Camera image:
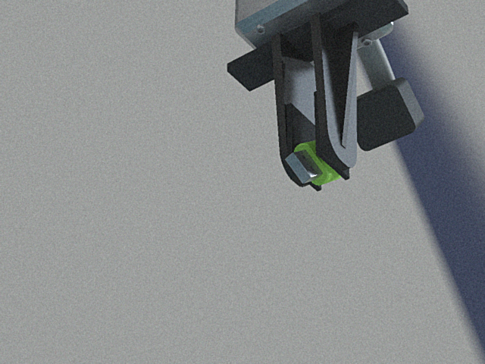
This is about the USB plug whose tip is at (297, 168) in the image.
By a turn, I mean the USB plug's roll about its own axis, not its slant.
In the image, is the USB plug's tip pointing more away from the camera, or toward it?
toward
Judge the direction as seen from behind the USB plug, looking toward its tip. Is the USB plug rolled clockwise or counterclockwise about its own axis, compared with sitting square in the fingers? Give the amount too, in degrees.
clockwise, 16°
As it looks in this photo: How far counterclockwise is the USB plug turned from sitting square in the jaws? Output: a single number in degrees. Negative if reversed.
16
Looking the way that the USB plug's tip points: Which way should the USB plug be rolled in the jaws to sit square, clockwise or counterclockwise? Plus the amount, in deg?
counterclockwise, 16°
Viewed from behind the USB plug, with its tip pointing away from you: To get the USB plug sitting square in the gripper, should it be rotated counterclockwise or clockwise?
counterclockwise
